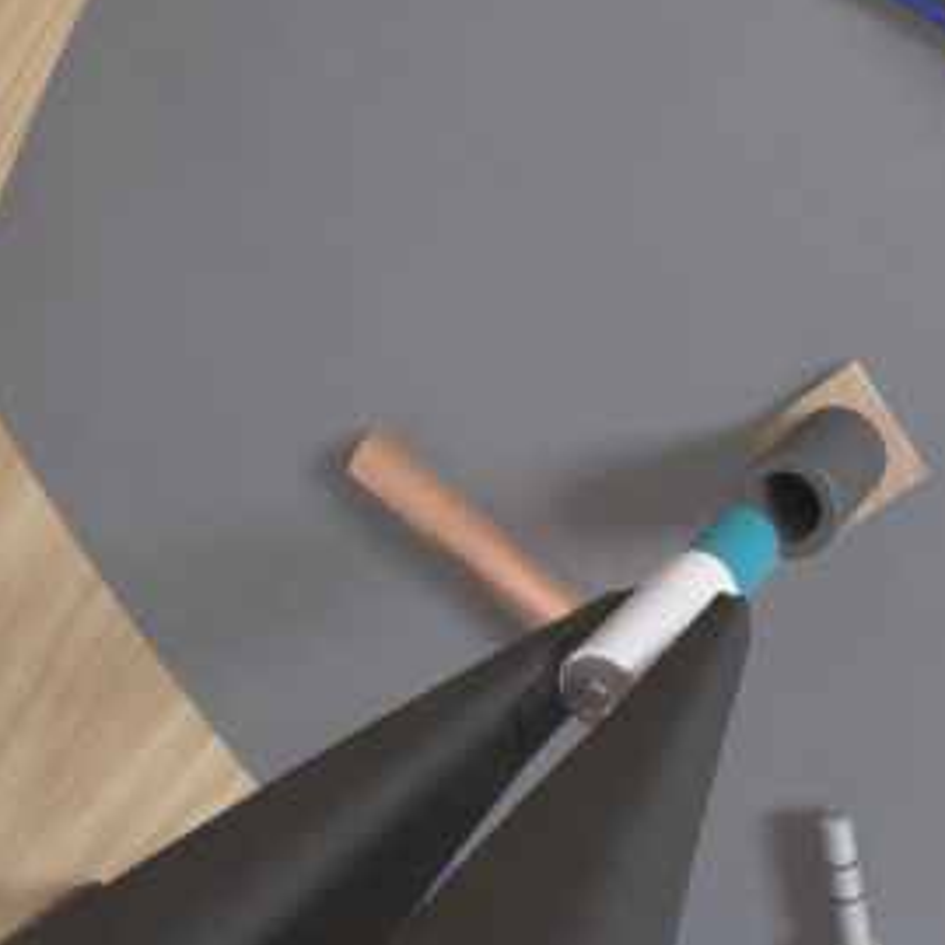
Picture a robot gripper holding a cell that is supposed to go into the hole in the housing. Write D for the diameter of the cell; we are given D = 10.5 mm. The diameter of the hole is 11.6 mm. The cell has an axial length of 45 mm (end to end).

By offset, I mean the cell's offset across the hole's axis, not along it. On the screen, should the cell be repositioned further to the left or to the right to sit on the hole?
It should be repositioned further to the left.

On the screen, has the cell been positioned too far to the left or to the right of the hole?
It has been positioned too far to the right.

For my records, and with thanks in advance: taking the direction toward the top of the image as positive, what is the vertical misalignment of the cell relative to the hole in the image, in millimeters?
+2.9 mm
